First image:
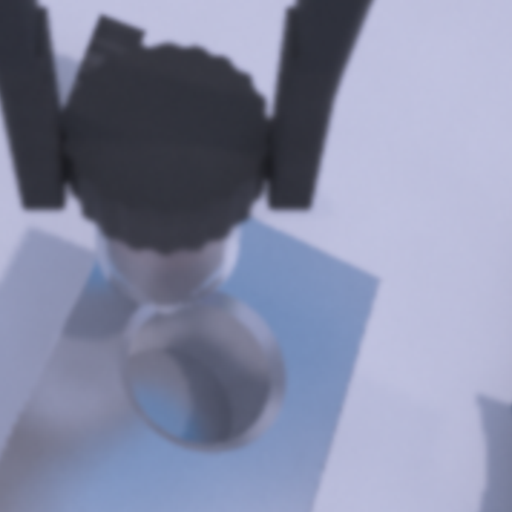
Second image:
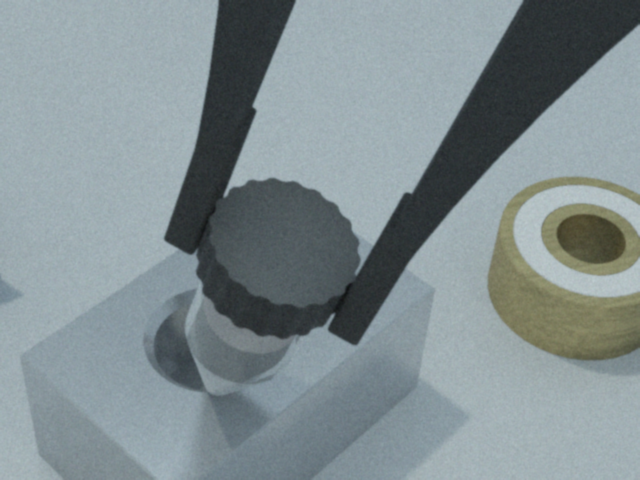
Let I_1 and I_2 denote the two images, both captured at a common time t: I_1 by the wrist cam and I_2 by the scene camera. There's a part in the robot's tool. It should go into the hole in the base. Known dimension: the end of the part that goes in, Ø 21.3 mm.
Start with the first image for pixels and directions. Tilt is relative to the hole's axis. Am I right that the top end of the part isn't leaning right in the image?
Yes

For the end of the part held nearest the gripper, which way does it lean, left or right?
left

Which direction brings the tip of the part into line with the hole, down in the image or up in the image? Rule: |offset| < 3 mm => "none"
Down

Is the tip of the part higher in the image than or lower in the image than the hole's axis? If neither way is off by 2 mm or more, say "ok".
Higher
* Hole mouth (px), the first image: [204, 366]
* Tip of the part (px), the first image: [166, 298]
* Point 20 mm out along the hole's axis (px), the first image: [244, 316]
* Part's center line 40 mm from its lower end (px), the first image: [166, 165]
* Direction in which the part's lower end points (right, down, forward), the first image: [0.00, 0.53, 0.85]
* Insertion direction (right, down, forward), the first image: [-0.27, 0.50, 0.82]
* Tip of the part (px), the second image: [217, 383]
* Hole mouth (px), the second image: [211, 337]
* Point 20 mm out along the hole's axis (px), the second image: [211, 272]
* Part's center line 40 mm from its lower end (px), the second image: [270, 272]
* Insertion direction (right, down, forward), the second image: [-0.06, 0.69, 0.72]
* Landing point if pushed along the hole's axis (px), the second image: [217, 386]
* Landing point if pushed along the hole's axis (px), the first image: [165, 300]

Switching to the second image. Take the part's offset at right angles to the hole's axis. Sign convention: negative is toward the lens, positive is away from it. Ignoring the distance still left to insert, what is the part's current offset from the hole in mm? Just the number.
-12.4

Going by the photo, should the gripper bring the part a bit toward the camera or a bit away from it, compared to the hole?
A bit away from the camera, 12.4 mm.
